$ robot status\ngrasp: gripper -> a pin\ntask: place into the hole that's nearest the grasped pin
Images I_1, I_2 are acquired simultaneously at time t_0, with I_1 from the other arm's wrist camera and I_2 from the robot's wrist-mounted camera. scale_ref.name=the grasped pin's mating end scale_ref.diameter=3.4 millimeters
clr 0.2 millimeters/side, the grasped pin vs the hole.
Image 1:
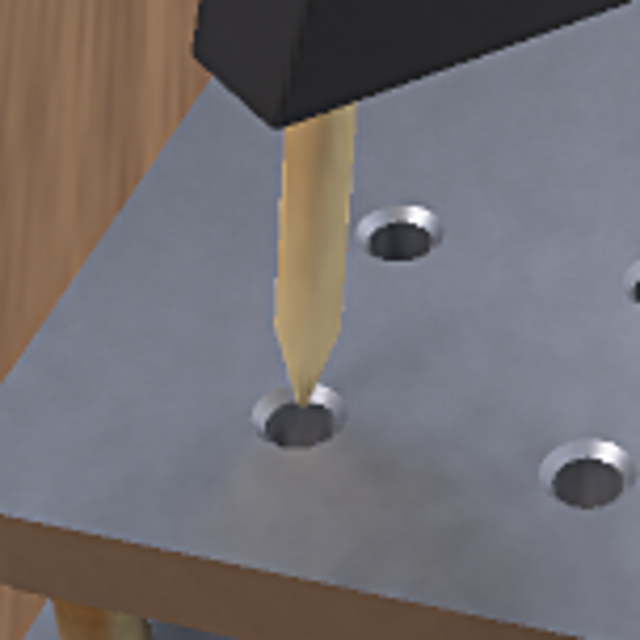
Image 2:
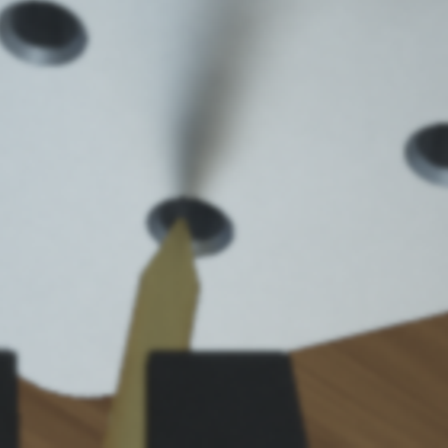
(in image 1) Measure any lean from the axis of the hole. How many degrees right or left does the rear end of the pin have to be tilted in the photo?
7° left.

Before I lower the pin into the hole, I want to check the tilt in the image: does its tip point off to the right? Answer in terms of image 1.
No

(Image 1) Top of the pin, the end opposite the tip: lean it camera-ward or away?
Camera-ward

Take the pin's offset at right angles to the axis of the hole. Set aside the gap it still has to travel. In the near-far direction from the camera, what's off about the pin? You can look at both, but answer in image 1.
It's too far from the camera.

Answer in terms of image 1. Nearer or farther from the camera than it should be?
farther
